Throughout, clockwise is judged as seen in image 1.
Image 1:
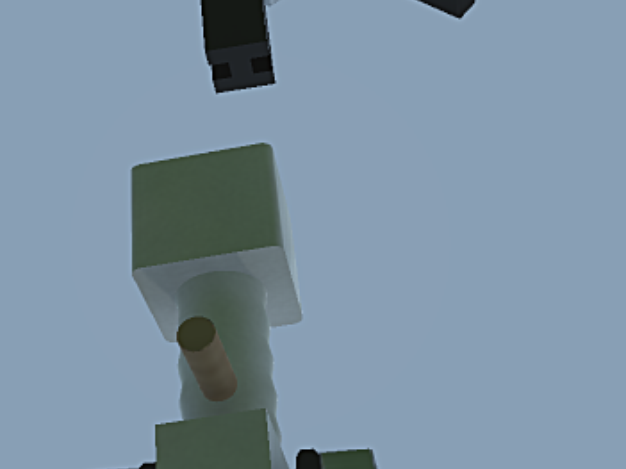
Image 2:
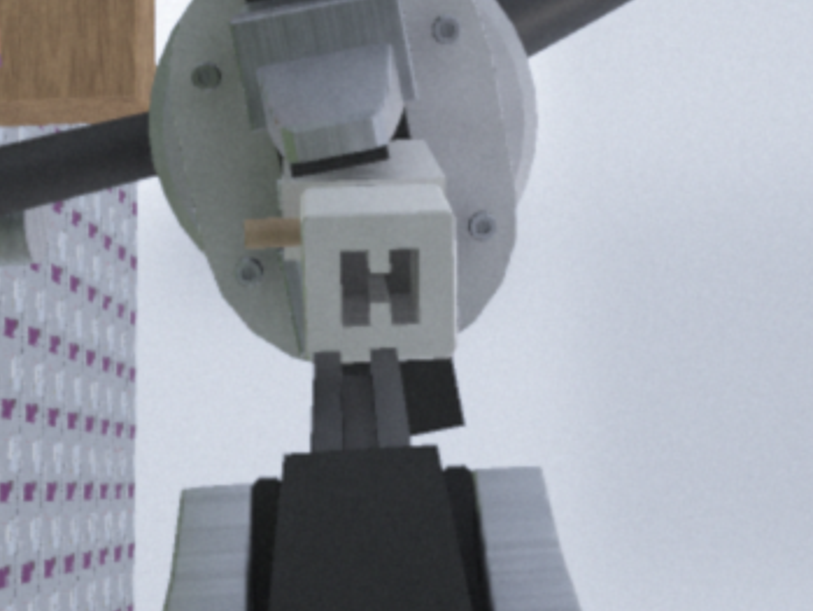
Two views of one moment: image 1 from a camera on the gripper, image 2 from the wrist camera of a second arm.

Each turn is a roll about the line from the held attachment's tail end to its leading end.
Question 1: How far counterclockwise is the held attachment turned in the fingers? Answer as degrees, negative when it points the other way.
10
